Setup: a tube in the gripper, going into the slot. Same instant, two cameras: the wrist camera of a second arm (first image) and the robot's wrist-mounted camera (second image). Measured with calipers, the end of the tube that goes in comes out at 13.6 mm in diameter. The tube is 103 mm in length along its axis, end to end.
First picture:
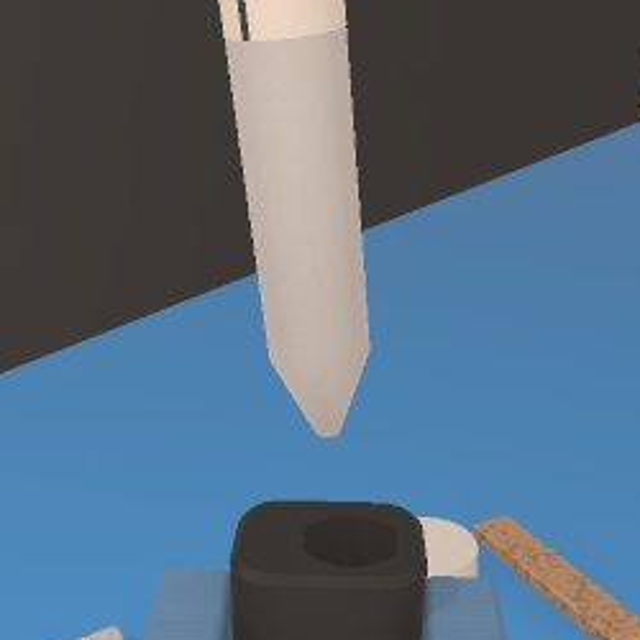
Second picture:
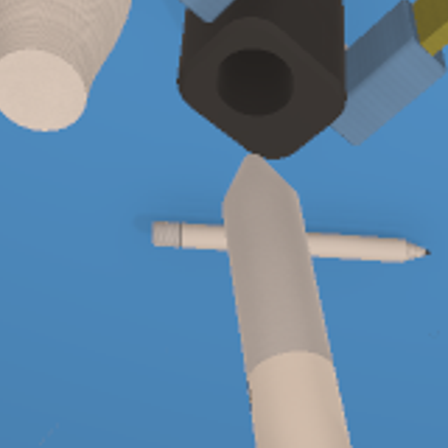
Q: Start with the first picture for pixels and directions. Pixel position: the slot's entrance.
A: (350, 540)

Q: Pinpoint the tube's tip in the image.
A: (328, 431)

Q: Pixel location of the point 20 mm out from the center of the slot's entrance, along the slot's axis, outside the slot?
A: (354, 412)

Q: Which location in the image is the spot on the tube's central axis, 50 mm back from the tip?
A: (286, 39)

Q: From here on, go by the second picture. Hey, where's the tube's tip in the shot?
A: (252, 160)

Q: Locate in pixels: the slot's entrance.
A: (254, 83)

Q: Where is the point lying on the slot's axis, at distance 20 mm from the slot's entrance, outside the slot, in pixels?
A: (251, 154)

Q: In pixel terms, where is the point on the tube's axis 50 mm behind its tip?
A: (290, 375)

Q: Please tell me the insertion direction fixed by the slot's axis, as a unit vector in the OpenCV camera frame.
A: [-0.03, -0.81, 0.59]

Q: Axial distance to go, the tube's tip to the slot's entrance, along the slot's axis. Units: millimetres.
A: 16 mm

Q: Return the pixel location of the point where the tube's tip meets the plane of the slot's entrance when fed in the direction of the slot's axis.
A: (255, 106)

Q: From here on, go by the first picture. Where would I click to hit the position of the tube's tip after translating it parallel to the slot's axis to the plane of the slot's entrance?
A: (326, 527)

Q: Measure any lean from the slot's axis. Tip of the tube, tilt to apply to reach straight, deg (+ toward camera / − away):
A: 5.9°

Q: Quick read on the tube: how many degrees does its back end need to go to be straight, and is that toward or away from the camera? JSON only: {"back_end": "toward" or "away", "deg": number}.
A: {"back_end": "away", "deg": 5.9}

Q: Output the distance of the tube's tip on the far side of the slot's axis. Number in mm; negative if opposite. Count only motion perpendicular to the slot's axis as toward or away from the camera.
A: 4

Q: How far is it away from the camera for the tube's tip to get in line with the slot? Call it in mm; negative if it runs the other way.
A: -4

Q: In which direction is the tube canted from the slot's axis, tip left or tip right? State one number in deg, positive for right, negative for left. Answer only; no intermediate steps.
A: 6.2

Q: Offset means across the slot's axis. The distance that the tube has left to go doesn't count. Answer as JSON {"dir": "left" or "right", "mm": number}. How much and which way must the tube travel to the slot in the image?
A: {"dir": "right", "mm": 4}

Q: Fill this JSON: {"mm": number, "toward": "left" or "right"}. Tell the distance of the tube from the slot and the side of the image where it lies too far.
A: {"mm": 4, "toward": "left"}
